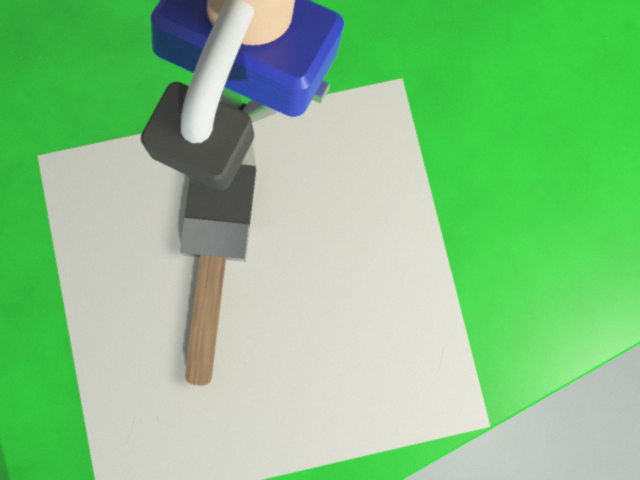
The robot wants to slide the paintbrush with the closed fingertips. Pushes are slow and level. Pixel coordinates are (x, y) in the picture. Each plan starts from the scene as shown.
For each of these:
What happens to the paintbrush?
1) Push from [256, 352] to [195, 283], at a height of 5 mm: It slides, and turns clockwise by about 20° (seen from above).
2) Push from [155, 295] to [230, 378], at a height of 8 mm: It slides, and turns counterclockwise by about 20° (seen from above).
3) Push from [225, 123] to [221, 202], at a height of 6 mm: It slides along with almost no turn.
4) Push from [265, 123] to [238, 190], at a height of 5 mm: It slides along with almost no turn.
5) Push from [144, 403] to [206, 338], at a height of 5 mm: It slides, and turns counterclockwise by about 10° (seen from above).
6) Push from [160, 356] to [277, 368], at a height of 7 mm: It slides, and turns counterclockwise by about 35° (seen from above).
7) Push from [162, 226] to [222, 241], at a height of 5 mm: It slides, and turns clockwise by about 20° (seen from above).
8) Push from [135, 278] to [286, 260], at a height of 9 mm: It slides, and turns counterclockwise by about 50° (seen from above).
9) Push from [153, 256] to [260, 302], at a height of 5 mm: It slides, and turns counterclockwise by about 35° (seen from above).
